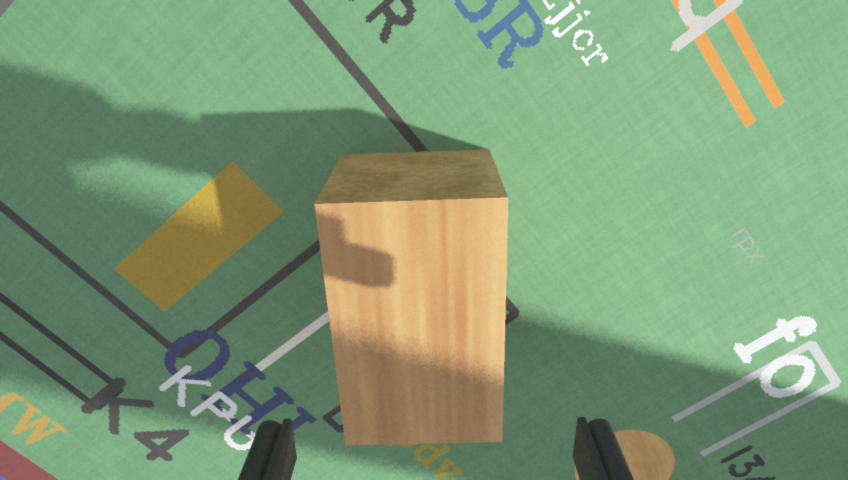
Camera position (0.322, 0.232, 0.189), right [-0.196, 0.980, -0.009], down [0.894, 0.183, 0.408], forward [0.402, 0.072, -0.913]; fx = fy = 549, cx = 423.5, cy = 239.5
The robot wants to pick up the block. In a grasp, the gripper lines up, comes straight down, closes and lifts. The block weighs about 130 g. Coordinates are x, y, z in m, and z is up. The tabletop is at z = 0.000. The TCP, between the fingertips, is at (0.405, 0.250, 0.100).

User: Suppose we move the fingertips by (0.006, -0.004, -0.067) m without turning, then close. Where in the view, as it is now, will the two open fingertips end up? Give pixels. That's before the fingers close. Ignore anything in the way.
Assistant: (327, 299) and (508, 298)

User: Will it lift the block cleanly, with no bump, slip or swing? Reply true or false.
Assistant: true
